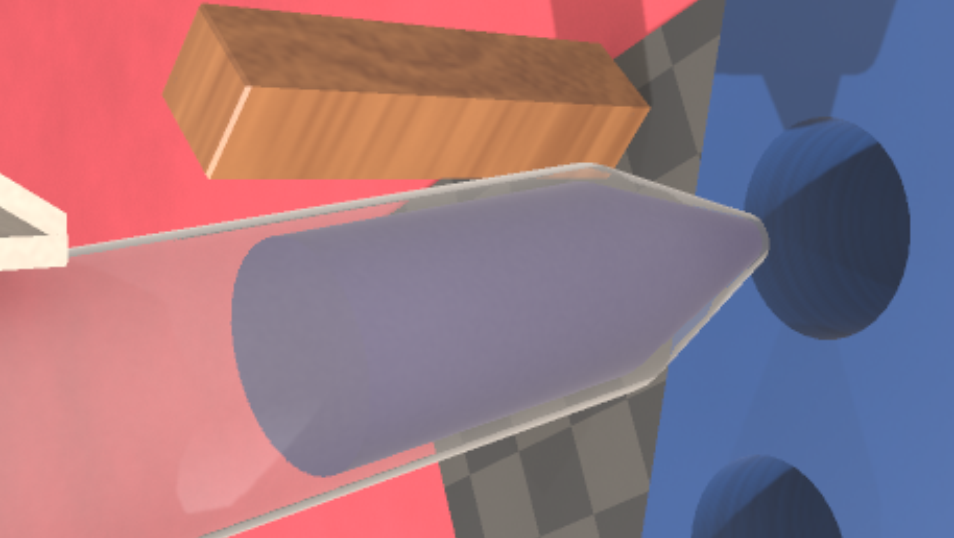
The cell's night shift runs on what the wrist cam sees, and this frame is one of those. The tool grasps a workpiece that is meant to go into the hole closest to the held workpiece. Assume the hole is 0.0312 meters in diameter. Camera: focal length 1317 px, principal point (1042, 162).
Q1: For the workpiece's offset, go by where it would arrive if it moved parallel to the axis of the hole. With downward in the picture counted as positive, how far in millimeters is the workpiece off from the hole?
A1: +1 mm

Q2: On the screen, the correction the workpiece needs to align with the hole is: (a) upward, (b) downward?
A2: (a) upward

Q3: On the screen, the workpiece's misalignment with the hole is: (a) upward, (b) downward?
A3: (b) downward

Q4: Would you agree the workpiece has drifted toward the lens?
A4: No

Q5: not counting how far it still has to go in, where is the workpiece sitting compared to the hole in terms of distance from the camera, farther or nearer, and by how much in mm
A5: farther, 2 mm

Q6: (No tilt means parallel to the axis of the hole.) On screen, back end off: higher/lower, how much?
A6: Lower, 8°
